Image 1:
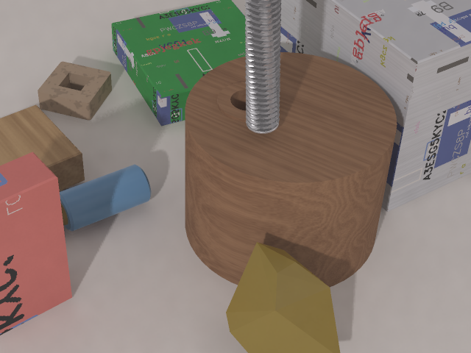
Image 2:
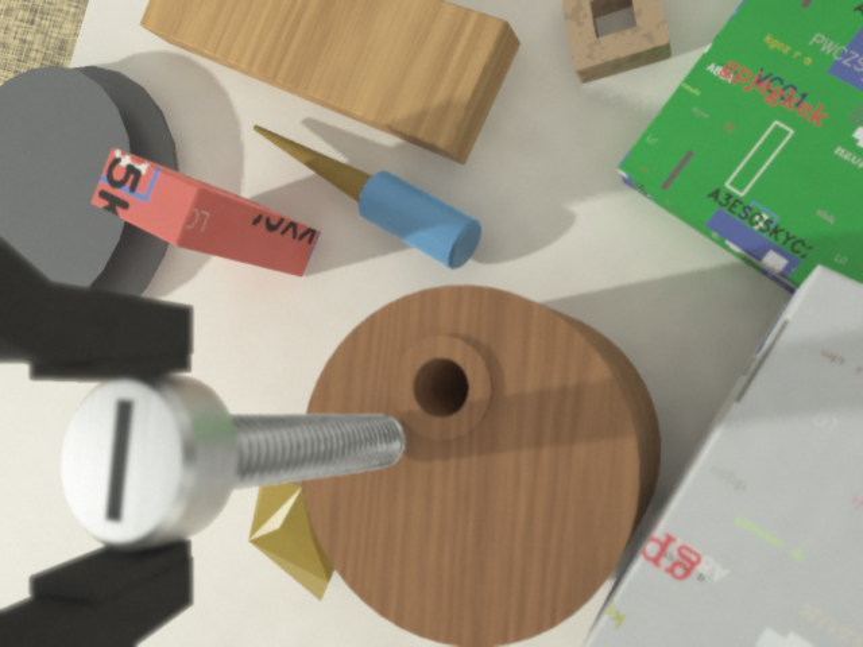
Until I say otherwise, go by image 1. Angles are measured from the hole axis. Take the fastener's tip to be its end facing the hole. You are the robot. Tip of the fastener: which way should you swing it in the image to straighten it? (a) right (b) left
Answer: b

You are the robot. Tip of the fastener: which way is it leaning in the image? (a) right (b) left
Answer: a

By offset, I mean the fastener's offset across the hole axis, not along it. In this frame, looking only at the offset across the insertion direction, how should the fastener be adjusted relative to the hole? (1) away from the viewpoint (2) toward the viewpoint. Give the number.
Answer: 1

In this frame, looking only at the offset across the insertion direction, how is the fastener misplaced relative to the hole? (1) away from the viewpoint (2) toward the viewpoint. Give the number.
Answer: 2

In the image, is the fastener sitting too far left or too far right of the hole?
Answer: Right

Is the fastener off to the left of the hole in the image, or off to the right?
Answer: It's off to the right.

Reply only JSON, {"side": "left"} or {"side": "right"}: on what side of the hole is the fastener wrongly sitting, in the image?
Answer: {"side": "right"}
